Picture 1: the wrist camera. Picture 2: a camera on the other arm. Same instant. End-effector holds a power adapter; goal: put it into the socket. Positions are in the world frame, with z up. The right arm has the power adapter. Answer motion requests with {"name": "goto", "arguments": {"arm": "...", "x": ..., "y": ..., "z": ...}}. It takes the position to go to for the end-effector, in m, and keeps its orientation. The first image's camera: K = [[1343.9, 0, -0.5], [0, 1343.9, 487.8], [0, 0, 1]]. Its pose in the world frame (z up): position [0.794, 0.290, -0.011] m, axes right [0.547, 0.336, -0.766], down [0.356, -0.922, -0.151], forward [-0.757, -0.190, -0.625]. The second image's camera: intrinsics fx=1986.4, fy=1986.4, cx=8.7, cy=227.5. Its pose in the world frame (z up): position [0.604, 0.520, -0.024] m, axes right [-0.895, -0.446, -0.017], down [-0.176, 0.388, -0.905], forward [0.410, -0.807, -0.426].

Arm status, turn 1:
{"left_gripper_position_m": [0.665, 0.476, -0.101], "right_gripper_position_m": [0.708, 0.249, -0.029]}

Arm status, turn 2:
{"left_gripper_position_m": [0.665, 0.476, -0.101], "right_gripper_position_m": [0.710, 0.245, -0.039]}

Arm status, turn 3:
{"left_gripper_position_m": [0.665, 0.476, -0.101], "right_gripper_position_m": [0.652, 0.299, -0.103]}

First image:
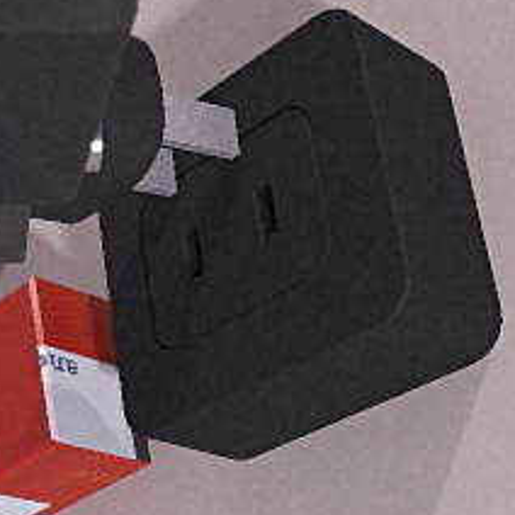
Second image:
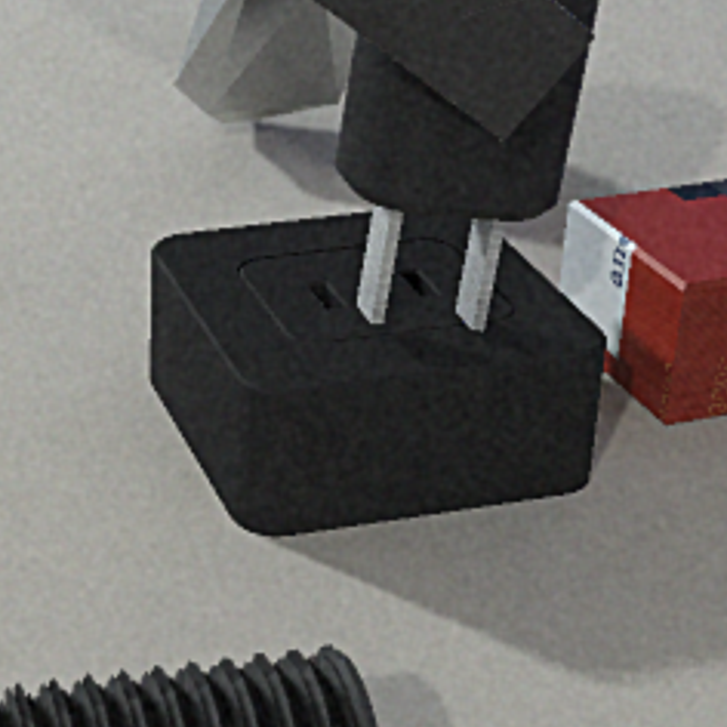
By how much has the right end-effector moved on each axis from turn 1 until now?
[-0.056, 0.050, -0.074]
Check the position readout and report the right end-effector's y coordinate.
0.299
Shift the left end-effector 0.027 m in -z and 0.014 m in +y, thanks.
{"name": "goto", "arguments": {"arm": "left", "x": 0.665, "y": 0.490, "z": -0.128}}
